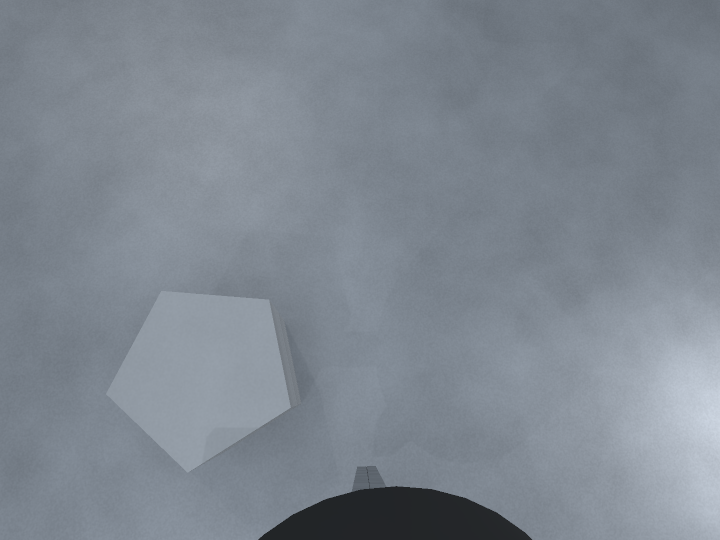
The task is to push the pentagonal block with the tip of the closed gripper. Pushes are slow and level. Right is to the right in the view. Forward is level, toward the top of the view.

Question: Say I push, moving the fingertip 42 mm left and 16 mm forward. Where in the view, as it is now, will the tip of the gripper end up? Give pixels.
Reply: [238, 427]

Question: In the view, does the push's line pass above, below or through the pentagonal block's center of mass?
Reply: Below it

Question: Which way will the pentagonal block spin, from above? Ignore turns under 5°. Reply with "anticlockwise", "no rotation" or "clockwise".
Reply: clockwise

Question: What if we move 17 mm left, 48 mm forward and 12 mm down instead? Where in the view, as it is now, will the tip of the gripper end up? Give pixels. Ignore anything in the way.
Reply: [319, 333]

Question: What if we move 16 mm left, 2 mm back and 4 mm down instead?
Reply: [317, 483]

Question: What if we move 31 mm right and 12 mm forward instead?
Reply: [459, 440]
